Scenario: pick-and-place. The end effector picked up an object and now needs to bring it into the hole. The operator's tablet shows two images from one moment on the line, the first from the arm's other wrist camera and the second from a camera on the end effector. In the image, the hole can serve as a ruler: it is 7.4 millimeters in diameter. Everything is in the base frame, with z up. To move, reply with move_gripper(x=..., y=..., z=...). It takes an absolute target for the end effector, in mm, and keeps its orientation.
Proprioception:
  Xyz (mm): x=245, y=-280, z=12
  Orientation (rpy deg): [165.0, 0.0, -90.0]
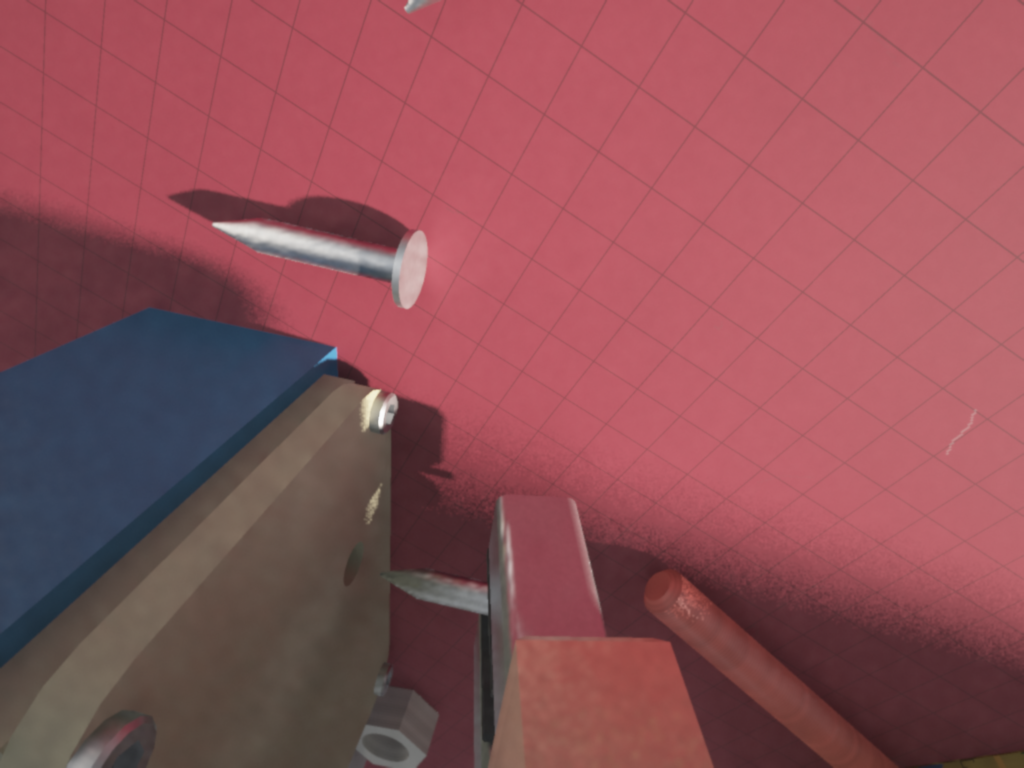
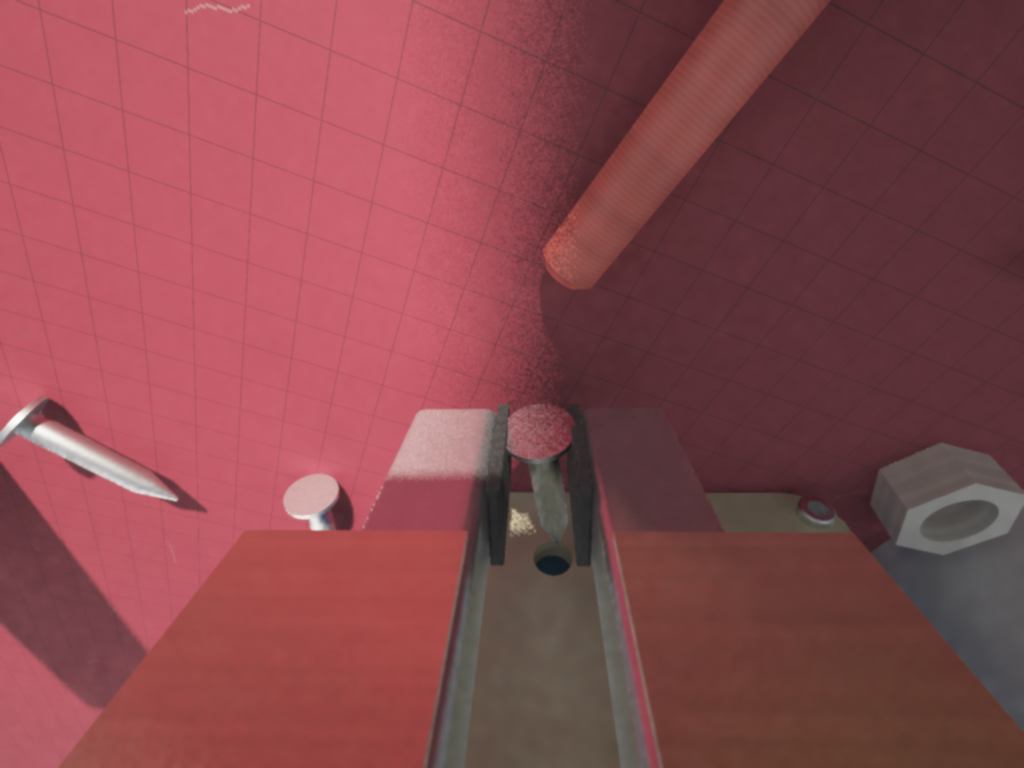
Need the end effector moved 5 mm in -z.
move_gripper(x=245, y=-280, z=7)
